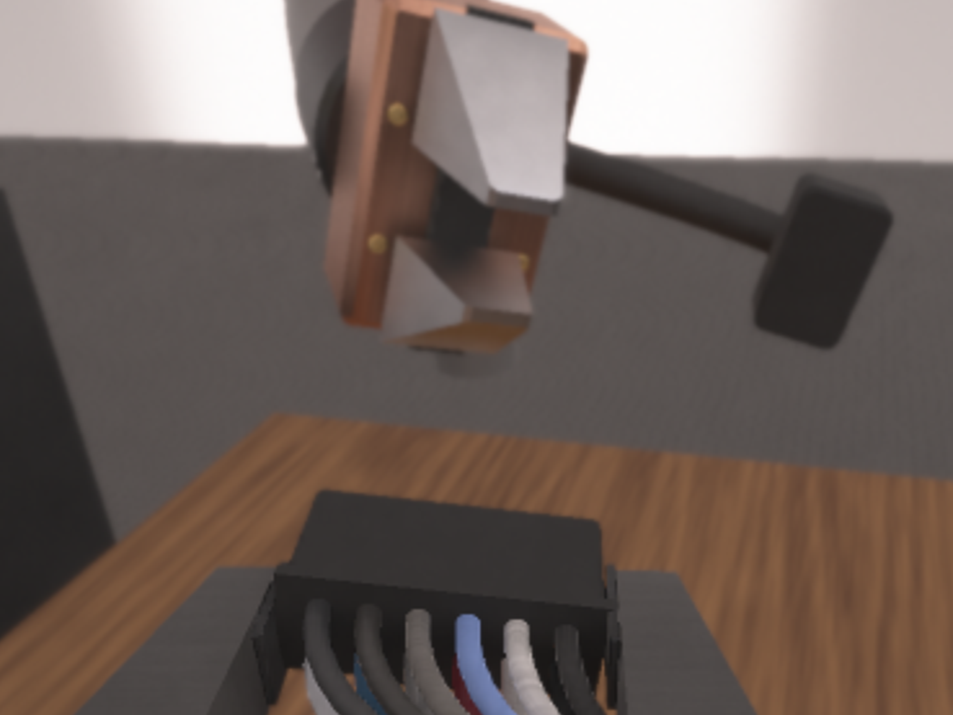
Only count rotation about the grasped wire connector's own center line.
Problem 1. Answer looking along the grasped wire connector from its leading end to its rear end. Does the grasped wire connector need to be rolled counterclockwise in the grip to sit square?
no
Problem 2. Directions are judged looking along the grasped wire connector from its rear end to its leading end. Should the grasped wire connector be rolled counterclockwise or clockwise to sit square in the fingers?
counterclockwise
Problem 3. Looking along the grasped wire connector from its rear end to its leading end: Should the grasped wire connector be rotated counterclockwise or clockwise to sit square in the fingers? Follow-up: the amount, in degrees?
7° counterclockwise
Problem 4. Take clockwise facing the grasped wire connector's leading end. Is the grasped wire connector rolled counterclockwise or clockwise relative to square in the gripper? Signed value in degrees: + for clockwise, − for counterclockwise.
-7
